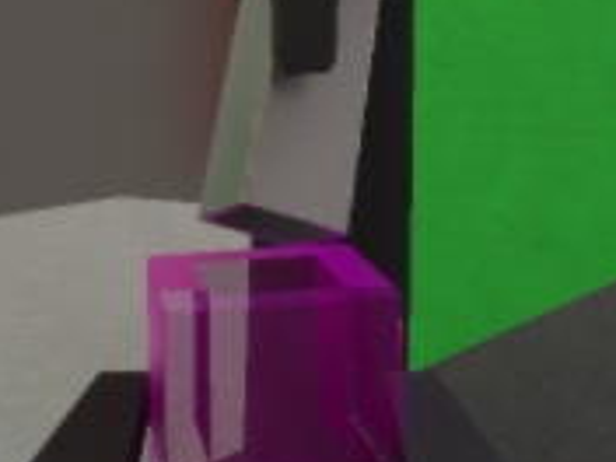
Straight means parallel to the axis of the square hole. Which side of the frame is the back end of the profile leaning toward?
Right
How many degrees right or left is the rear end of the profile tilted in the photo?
11° right.
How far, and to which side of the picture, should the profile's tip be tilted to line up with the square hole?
11° to the right
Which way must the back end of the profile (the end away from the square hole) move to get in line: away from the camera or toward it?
Toward it
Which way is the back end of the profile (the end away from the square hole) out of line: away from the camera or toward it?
Away from the camera
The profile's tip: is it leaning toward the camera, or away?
toward
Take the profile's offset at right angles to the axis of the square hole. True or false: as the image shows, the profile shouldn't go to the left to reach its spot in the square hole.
False
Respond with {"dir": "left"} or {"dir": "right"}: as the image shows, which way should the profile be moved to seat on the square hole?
{"dir": "left"}
